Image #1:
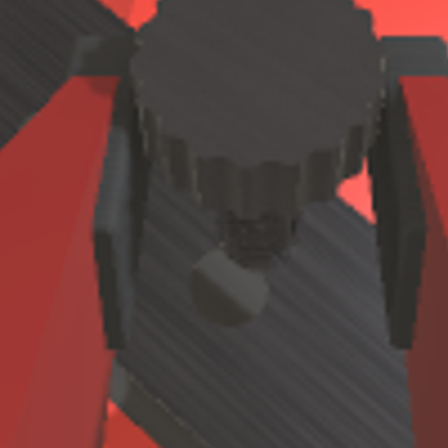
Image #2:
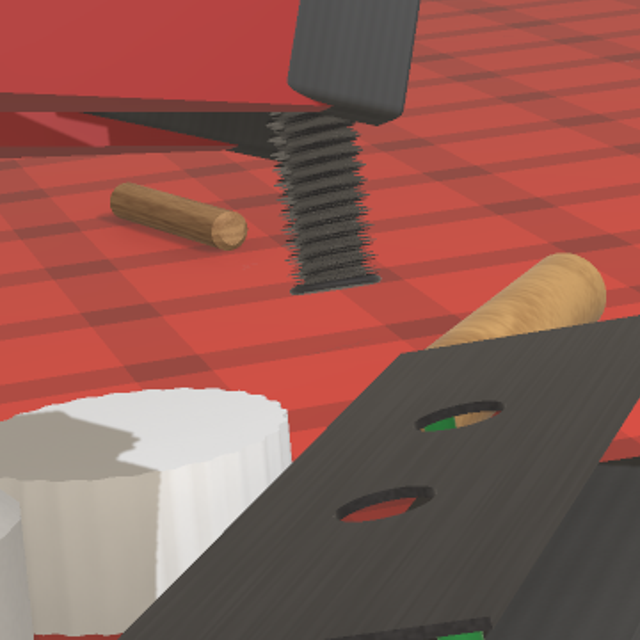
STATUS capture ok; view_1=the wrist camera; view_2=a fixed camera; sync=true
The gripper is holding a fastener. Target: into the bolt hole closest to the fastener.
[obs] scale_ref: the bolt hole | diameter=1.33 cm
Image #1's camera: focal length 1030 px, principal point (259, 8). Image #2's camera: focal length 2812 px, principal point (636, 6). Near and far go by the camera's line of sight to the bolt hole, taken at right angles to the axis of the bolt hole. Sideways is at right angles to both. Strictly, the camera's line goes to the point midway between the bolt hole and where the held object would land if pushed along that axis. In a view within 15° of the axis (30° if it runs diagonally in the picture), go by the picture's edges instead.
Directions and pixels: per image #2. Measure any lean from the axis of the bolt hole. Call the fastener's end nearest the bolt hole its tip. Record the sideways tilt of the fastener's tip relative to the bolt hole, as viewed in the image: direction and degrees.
Left, 4°
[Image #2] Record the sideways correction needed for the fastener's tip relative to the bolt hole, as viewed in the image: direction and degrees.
Right, 4°
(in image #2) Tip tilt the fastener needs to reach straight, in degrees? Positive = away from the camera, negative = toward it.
+12°
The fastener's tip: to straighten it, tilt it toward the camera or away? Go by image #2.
Away, by 12°.
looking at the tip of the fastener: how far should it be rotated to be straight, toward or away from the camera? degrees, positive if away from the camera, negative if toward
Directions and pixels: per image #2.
+12°
